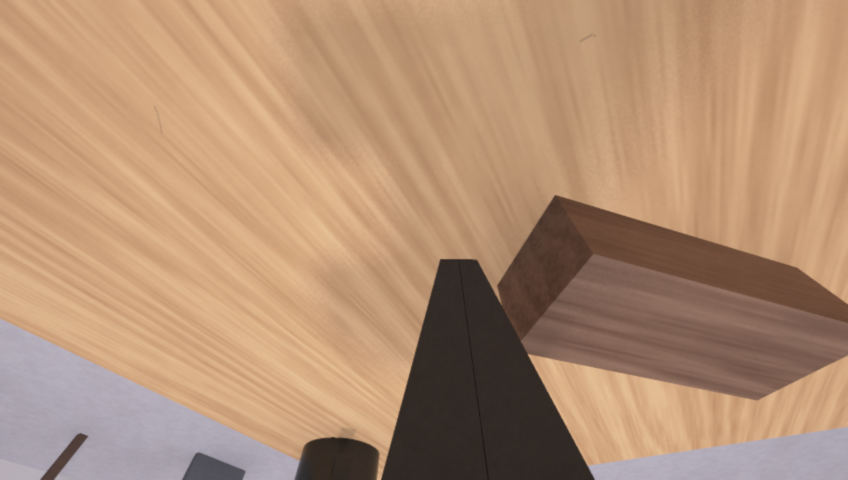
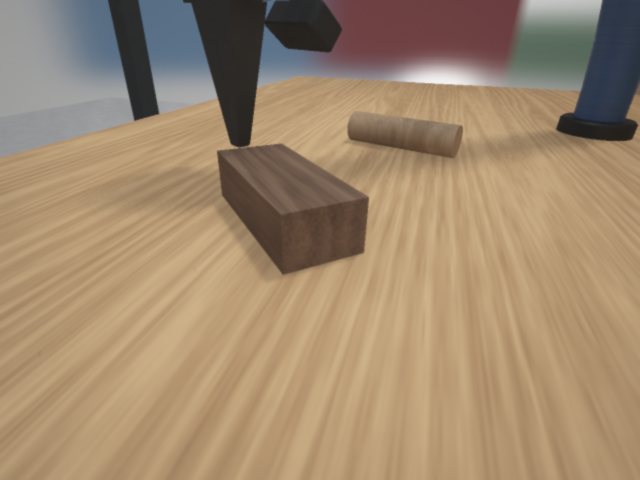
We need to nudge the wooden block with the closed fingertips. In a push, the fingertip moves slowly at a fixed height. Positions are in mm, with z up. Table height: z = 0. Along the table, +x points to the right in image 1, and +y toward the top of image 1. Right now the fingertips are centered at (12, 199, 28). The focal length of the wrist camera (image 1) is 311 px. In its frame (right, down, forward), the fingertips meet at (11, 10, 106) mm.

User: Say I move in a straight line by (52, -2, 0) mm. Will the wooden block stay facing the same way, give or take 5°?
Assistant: No

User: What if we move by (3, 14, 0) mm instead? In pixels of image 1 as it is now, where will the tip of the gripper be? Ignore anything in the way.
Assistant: (470, 237)

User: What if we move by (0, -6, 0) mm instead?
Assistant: (455, 282)
